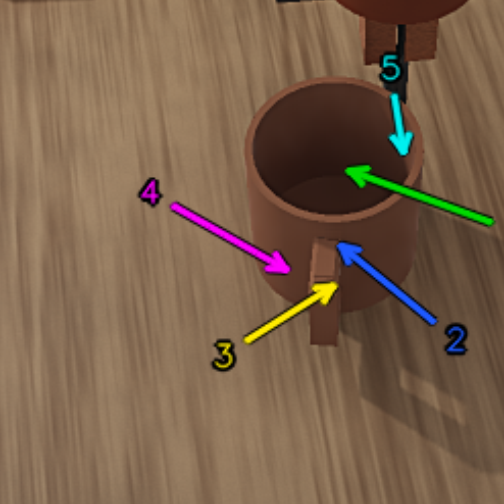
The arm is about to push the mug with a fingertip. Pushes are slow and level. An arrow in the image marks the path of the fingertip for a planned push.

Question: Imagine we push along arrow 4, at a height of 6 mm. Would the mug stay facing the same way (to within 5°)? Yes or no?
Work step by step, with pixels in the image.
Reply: The push goes from [174, 206] to [285, 269].
In the image, it goes mostly right.
The center of mass is at [333, 214]. Projected to the push's height, it's at [333, 245].
The push's line passes below the center of mass.
Pushing right, below the center of mass, turns it counterclockwise.
Answer: No
